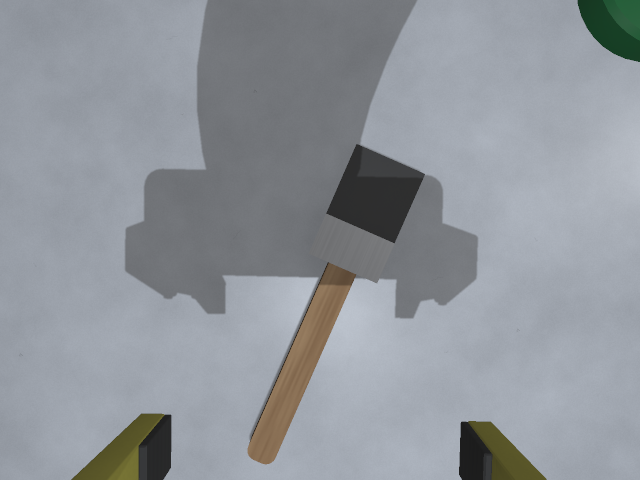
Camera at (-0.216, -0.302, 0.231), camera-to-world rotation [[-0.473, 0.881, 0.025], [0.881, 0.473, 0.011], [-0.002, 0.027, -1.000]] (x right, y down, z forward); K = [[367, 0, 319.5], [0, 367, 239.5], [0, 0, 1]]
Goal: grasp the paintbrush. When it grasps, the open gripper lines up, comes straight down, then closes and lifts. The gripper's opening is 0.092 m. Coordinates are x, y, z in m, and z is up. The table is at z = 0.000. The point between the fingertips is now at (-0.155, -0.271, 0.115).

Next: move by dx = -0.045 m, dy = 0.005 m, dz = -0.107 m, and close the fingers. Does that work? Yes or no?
Yes
